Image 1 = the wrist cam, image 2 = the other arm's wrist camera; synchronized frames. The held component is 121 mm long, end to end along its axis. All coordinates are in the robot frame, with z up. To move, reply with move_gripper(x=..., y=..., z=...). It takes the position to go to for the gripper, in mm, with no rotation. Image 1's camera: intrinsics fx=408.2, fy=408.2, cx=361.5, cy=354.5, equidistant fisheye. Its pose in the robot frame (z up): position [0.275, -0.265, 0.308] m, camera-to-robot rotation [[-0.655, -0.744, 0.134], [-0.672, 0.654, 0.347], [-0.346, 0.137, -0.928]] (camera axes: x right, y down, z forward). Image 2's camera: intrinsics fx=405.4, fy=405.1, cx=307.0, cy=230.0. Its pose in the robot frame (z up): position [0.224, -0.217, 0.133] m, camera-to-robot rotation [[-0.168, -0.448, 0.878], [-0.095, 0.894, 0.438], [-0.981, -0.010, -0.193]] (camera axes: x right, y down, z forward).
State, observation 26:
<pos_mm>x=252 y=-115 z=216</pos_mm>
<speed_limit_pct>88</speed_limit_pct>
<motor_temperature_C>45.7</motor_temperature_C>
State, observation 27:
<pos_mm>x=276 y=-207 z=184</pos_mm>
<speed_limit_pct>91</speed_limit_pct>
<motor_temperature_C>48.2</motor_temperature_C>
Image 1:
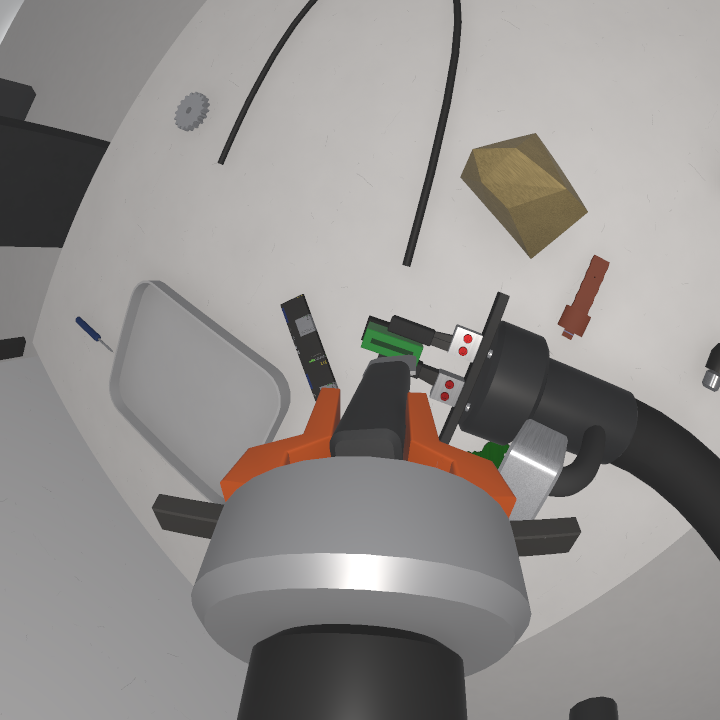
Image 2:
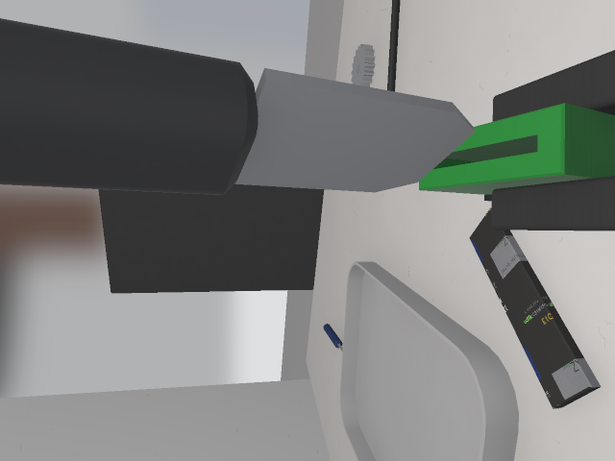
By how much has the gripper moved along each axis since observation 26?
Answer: x=24 y=-92 z=-32

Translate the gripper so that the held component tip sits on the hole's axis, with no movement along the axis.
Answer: move_gripper(x=279, y=-208, z=185)
